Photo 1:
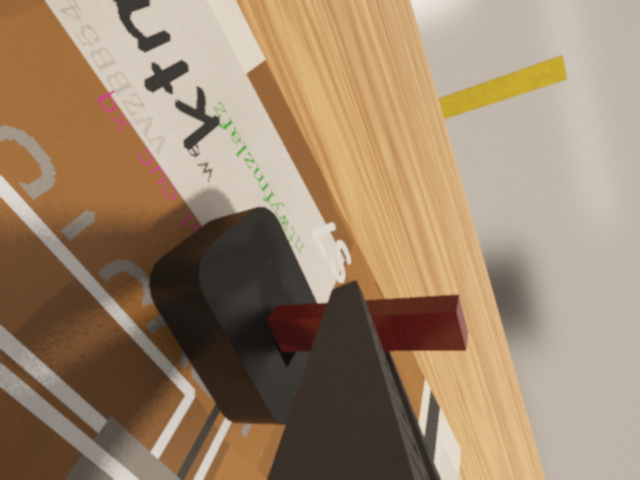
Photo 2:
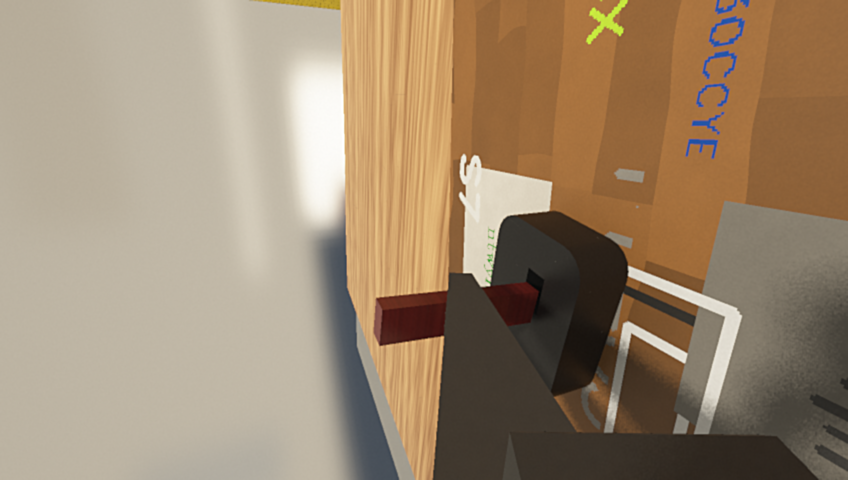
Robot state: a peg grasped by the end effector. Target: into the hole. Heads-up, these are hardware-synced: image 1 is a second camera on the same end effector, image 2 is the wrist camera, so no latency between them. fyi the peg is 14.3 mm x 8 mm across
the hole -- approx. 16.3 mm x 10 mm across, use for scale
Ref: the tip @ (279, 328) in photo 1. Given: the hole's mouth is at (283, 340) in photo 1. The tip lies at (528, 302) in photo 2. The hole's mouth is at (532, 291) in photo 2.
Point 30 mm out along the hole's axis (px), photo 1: (358, 334)
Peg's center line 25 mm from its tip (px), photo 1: (342, 326)
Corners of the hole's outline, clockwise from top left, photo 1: (280, 314), (298, 349), (286, 368), (267, 331)
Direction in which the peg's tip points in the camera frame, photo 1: [-0.88, 0.12, 0.46]
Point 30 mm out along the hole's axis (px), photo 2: (466, 304)
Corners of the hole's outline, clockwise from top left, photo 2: (528, 267), (544, 279), (536, 315), (521, 301)
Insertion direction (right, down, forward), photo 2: [0.93, -0.11, 0.36]
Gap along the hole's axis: 0.7 mm
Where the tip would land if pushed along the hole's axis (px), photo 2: (529, 302)
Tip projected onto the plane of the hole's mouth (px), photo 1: (277, 328)

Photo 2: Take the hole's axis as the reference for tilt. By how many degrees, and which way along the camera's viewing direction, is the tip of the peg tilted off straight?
2° away from the camera

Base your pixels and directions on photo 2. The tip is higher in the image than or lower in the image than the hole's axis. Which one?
Lower

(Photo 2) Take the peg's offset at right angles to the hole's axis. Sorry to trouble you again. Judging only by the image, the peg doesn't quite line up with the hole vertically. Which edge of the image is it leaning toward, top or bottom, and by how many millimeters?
Bottom, 4.0 mm

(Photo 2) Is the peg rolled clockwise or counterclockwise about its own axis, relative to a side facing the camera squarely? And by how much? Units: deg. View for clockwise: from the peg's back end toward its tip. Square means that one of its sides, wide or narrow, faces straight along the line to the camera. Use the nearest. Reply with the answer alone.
Clockwise, 36°

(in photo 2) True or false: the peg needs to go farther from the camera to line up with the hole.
False

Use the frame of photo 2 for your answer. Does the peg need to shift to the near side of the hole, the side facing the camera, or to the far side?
near
